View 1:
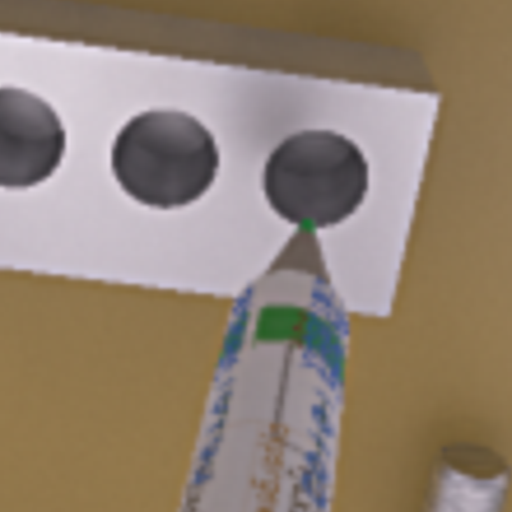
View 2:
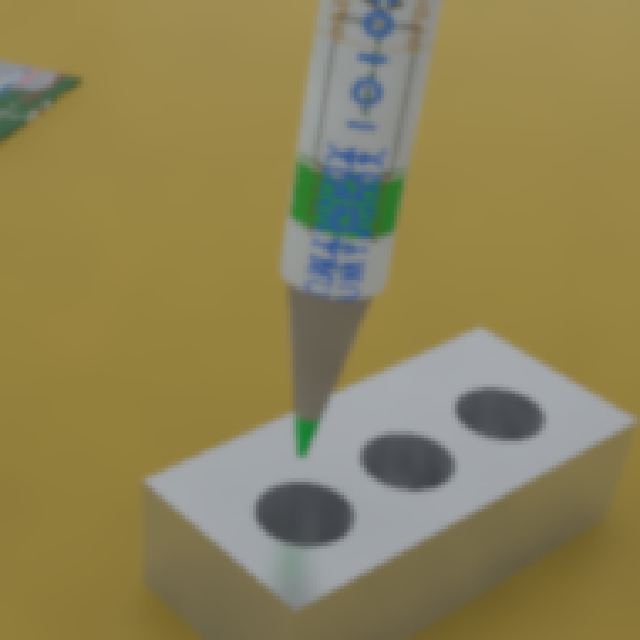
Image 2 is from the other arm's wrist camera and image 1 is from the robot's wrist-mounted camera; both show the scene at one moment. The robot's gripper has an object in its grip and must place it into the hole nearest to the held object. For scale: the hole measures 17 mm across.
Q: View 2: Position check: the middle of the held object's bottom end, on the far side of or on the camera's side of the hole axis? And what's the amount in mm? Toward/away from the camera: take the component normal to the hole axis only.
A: far side, 3.2 mm
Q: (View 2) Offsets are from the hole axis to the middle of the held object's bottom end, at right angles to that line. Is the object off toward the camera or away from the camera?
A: away from the camera
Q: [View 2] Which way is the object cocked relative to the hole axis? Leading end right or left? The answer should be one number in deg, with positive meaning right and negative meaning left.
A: -3
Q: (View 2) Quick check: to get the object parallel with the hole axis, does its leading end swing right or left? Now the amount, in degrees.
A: right, 3°
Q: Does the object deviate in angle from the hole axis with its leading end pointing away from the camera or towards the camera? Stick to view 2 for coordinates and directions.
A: towards
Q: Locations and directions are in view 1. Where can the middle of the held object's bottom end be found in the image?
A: (308, 222)
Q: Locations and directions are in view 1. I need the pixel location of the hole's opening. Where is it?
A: (315, 179)
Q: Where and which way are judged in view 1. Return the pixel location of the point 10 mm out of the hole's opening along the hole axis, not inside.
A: (319, 204)
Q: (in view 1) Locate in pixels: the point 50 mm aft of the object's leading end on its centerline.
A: (275, 399)
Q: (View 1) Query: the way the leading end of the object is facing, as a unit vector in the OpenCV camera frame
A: [0.13, -0.50, 0.86]
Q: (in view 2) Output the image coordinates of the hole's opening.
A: (304, 513)
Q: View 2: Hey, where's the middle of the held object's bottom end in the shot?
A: (301, 455)
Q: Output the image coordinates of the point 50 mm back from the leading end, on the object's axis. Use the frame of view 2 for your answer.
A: (353, 154)
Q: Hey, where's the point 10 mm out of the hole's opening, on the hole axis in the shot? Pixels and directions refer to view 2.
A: (309, 466)
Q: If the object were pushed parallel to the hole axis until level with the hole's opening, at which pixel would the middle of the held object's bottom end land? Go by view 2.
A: (296, 500)
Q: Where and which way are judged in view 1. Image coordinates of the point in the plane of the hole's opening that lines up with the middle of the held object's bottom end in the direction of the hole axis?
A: (304, 198)
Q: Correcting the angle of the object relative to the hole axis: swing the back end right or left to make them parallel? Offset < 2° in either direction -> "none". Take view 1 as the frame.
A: right
